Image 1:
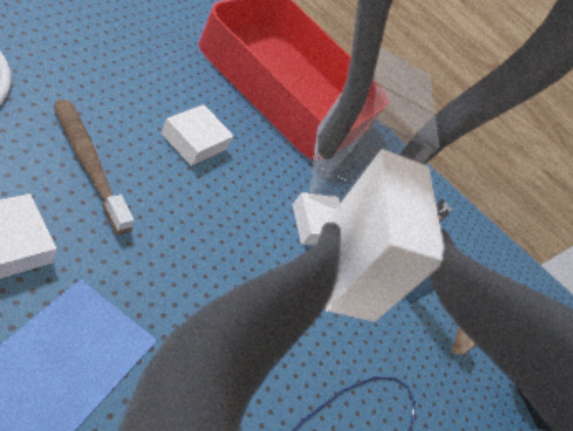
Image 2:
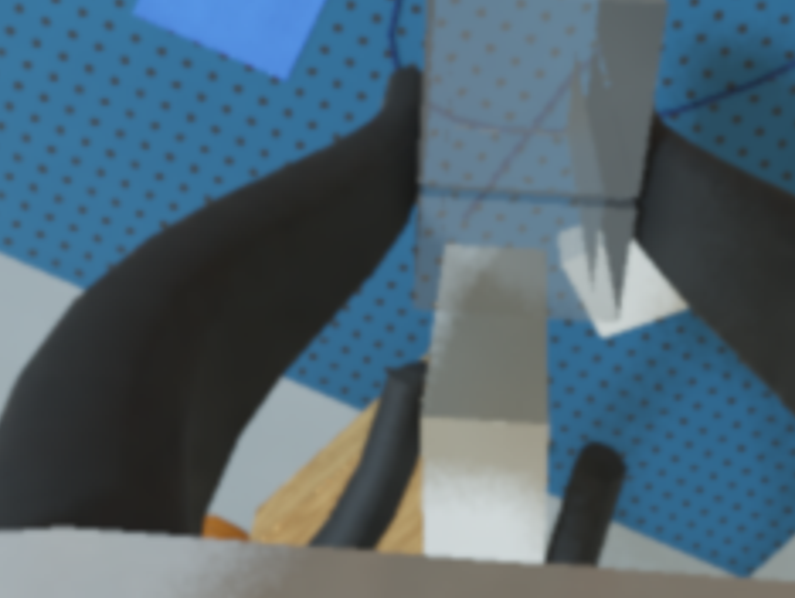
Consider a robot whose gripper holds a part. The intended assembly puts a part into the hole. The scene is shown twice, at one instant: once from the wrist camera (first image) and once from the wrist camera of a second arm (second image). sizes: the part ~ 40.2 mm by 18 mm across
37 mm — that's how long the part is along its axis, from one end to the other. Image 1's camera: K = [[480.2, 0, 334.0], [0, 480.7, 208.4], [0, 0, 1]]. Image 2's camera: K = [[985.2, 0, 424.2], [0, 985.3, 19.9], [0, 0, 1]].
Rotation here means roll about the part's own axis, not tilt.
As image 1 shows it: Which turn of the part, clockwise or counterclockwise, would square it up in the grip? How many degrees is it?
Counterclockwise, 25.4 degrees
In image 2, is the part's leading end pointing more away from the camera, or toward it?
Toward
